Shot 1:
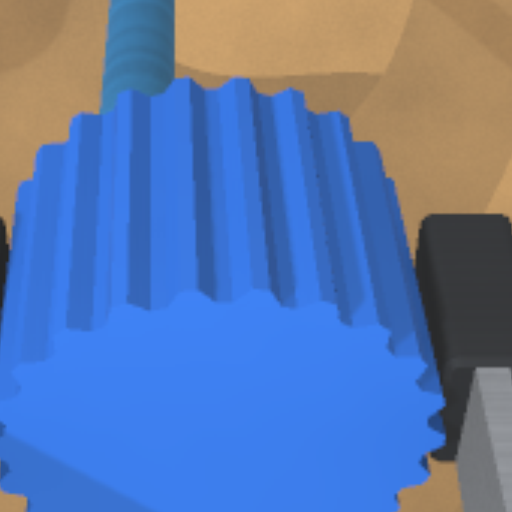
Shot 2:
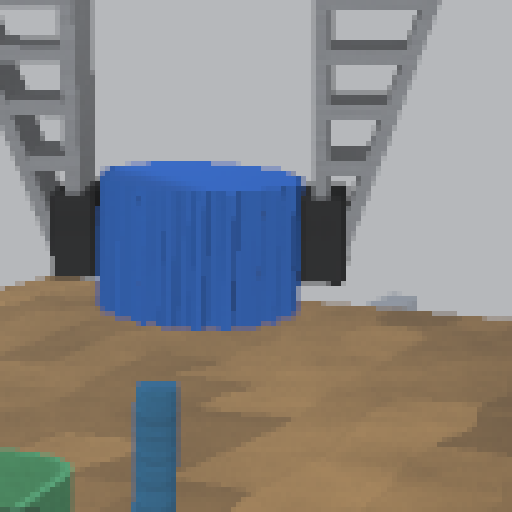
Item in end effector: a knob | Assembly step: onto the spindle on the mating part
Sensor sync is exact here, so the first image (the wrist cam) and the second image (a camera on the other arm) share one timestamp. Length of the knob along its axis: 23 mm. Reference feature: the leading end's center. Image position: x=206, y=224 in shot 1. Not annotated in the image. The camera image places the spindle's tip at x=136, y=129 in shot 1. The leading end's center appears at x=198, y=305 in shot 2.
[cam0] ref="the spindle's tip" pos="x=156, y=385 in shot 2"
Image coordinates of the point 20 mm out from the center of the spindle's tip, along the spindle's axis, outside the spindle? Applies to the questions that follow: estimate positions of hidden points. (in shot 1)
x=130, y=269
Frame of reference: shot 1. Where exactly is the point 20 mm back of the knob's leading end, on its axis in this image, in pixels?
x=215, y=410
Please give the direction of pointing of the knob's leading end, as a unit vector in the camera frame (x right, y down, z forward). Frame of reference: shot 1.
[-0.04, -0.56, 0.83]
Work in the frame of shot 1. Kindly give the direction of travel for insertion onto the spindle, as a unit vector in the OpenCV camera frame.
[-0.02, -0.50, 0.86]
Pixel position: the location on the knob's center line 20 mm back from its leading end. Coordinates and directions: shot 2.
x=202, y=193
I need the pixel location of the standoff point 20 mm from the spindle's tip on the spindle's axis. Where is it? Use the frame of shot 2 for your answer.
x=159, y=272
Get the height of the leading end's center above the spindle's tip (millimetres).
14.5 mm
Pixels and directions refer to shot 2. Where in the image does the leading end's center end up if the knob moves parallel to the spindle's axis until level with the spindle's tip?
x=195, y=386
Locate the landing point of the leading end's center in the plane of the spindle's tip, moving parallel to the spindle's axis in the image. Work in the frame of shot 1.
x=203, y=127
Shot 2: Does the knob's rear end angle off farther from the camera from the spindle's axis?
No
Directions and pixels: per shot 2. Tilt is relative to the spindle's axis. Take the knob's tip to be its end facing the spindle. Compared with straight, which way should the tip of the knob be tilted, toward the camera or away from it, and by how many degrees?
Toward the camera, 4°
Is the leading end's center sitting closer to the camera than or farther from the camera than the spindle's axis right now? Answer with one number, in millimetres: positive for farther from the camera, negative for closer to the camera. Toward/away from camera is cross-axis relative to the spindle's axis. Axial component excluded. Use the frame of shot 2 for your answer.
-0.9
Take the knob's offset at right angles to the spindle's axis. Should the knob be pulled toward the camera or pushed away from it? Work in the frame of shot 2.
pushed
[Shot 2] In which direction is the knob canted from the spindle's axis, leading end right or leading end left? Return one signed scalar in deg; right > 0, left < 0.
0
